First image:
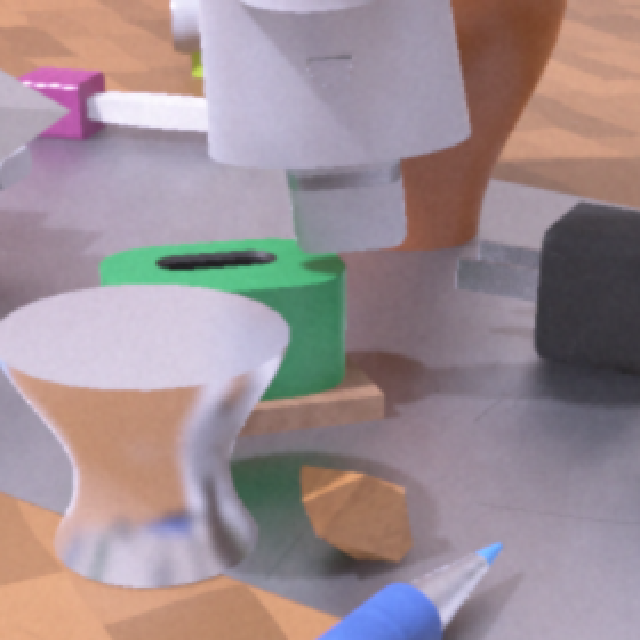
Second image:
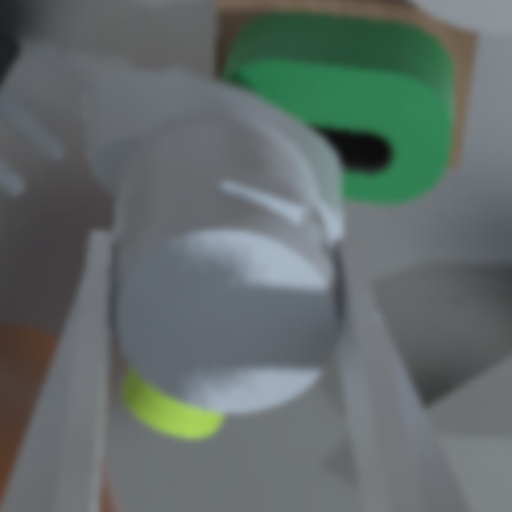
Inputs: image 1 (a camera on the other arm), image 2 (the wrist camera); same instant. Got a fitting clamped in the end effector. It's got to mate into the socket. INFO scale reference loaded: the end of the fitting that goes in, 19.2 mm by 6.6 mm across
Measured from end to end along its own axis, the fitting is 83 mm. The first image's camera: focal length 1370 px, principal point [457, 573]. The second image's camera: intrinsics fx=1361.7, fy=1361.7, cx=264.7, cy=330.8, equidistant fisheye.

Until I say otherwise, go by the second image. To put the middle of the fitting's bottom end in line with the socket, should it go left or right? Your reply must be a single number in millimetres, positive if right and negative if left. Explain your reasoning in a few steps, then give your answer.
Leading end at [211, 95], socket at [333, 148]
Gap along the axis ≈ 5.2 mm
Pushed straight in, it lands at [216, 81]
Its miss has a component of 130.7 px left
Scale that way ≈ 5.73 px/mm
Offset = 130.7 / 5.73 = 22.8 mm
So: 22.8
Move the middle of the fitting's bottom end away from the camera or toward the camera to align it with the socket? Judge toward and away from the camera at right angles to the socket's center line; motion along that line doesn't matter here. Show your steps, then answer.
The second image: leading end at [211, 95], socket at [333, 148]
The first image: leading end at [351, 241], socket at [216, 260]
Let g be the gap along the axis, d the offset away from the second image's camera, and s the offset to the right in the second image
s ≈ -22.8 mm
In the second image it looks -5.1 mm out along the axis: 0.52 g + 0.85 d + 0.08 s = -5.1
In the first image it looks 3.2 mm out along the axis: 0.95 g + 0.31 d - 0.02 s = 3.2
Solving: g = 5.2 mm, d = -7.0 mm
So: Away
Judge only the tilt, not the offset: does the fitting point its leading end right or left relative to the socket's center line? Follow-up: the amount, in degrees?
9 degrees left
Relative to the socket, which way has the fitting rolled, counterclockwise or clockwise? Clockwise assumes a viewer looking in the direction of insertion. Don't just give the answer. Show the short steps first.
Across its leading end, its midline runs from [161, 78] to [260, 112]
Matched to the socket, that would run from [158, 94] to [263, 97]
So it's rolled about 18° clockwise
So: Clockwise
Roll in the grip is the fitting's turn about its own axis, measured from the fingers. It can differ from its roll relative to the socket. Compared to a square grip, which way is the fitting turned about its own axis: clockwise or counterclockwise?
Clockwise
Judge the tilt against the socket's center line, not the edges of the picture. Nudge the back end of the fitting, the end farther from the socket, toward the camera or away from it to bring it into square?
Away from it
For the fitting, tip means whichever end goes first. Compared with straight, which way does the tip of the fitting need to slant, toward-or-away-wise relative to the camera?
Toward the camera
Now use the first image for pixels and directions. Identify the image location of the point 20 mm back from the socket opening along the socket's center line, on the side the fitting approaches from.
[212, 145]
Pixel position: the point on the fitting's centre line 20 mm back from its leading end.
[339, 134]
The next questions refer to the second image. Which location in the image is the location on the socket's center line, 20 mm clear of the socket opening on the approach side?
[321, 211]
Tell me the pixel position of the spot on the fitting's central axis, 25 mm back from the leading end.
[214, 147]
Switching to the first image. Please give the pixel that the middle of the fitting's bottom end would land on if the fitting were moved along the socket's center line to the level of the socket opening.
[351, 270]
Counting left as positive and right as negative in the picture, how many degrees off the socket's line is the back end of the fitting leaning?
7°
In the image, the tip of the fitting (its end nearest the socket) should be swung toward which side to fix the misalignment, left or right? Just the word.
left
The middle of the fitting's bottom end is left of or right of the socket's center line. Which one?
Right
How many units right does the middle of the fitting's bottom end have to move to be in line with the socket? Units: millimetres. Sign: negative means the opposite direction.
-23.5
